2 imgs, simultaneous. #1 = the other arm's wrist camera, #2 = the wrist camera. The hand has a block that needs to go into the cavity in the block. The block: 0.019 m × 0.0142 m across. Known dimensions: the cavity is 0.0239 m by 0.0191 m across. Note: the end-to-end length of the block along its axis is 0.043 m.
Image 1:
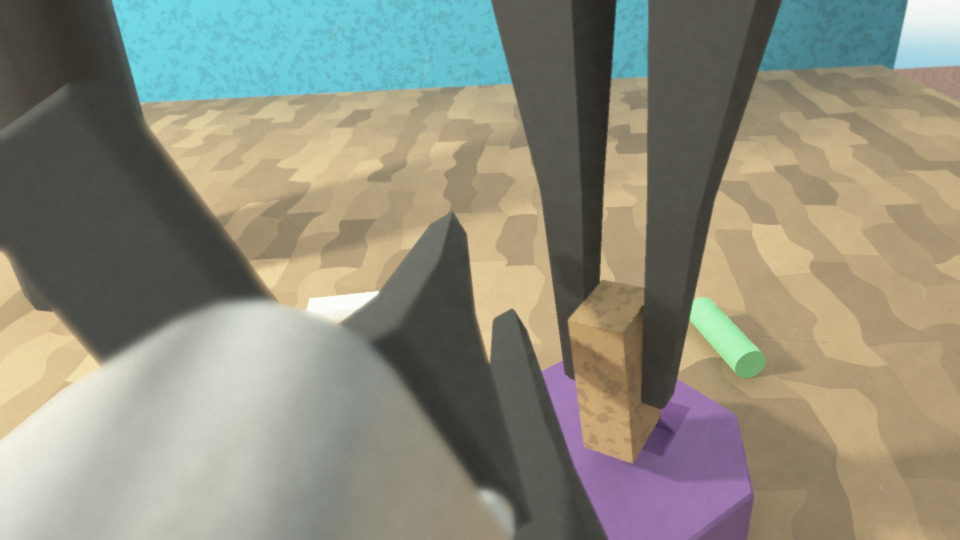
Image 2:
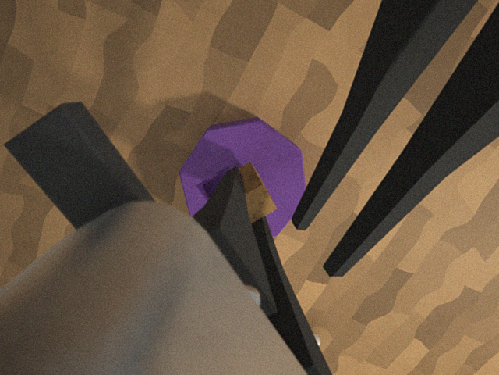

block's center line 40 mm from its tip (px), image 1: [612, 313]
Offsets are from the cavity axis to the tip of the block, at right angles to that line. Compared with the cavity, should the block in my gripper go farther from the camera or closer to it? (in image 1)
It should go farther from the camera.
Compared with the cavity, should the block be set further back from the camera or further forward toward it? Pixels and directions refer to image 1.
Further back
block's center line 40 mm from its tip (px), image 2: [251, 205]
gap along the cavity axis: 8.1 mm
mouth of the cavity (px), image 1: [645, 420]
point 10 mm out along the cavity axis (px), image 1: [647, 394]
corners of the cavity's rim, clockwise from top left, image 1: [630, 389], [690, 407], [662, 457], [599, 434]
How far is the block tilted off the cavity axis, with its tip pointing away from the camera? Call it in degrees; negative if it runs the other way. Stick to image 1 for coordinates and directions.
4
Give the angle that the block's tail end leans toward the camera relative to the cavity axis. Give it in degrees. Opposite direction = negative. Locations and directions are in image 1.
4
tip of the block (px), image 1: [622, 431]
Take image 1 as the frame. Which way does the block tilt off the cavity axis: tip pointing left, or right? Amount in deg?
right, 5°
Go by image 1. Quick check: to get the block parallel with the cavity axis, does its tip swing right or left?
left
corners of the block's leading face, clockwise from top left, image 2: [222, 178], [250, 161], [262, 180], [235, 197]
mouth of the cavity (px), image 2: [220, 188]
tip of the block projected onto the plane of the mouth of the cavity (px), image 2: [242, 175]
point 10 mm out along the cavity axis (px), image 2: [218, 193]
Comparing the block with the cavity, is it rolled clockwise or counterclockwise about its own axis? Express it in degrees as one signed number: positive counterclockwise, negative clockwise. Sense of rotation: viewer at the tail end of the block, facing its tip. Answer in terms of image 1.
-1
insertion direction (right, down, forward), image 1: [0.07, 0.88, 0.47]
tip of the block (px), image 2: [242, 179]
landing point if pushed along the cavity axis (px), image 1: [621, 453]
